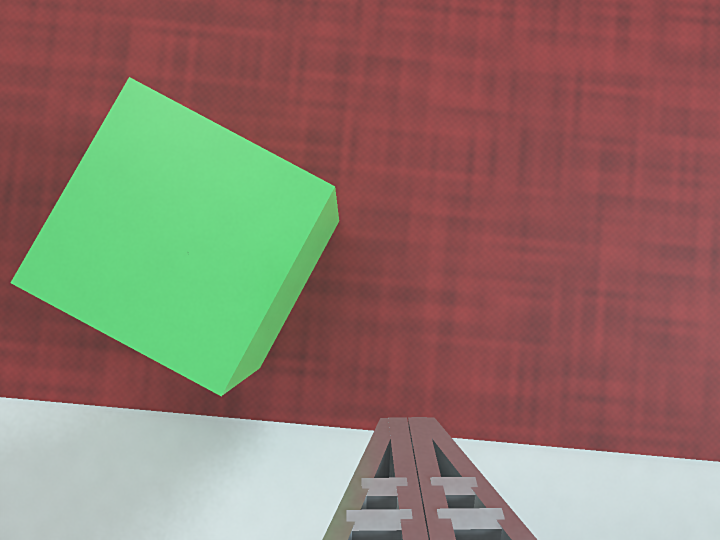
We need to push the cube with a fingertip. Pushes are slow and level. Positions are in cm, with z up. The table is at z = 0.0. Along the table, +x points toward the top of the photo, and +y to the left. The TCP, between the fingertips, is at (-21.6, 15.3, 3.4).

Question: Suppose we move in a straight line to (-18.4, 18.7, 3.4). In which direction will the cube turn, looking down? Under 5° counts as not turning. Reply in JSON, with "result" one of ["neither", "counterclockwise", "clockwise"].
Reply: {"result": "neither"}

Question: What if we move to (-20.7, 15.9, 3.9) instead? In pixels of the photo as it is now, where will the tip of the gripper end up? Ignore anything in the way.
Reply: (374, 403)
